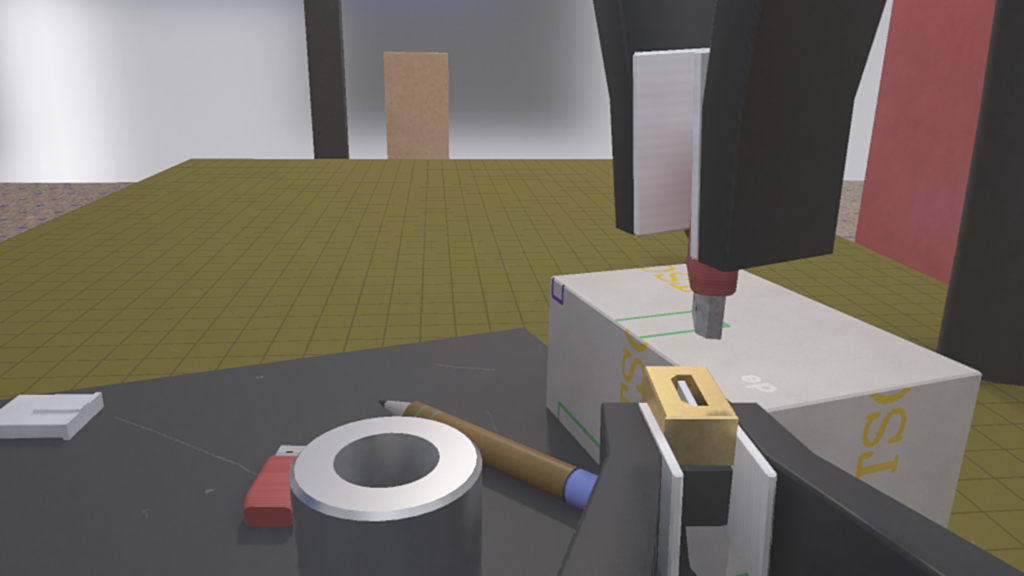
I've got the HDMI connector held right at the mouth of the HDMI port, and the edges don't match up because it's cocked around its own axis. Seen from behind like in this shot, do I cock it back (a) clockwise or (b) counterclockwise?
b
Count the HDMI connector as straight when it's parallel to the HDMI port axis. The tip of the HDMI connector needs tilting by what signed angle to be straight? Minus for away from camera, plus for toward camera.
+4.1°
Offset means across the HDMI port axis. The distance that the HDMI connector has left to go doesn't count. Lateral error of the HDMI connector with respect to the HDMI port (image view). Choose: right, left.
Right
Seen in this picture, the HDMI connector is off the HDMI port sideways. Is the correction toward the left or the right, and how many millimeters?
Toward the left, 2.3 mm
